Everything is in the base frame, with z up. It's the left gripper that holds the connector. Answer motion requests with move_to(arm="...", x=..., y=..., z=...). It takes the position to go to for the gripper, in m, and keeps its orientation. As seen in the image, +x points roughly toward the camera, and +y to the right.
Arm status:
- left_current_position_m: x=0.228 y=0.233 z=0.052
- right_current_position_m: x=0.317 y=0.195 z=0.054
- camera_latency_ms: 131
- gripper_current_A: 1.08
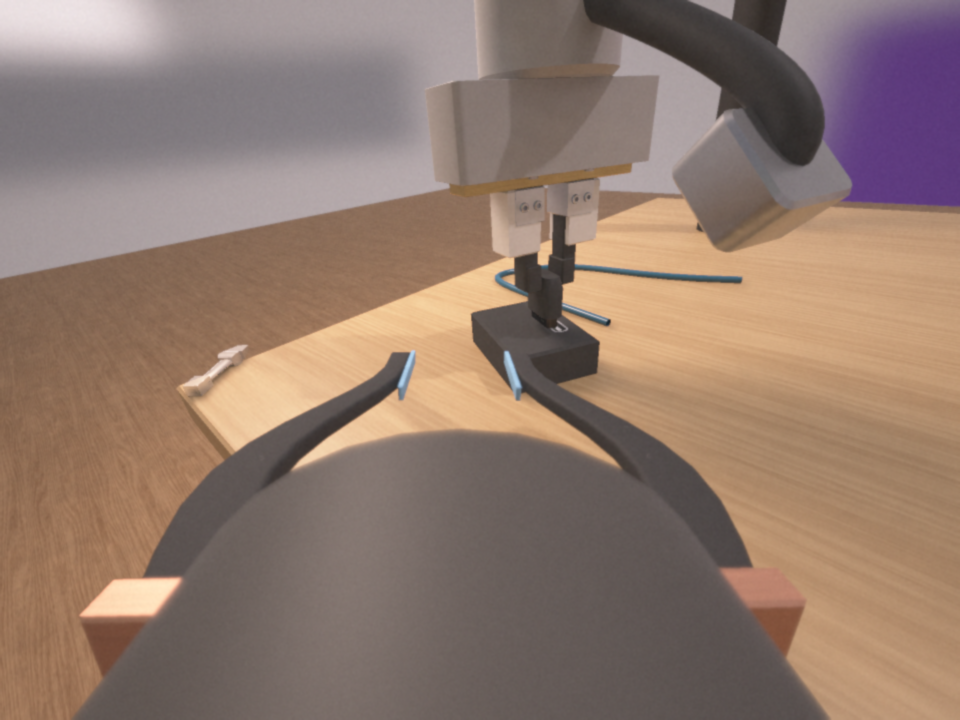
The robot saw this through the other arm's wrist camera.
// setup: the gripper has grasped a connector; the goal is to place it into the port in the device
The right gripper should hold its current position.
move_to(arm="right", x=0.317, y=0.195, z=0.054)
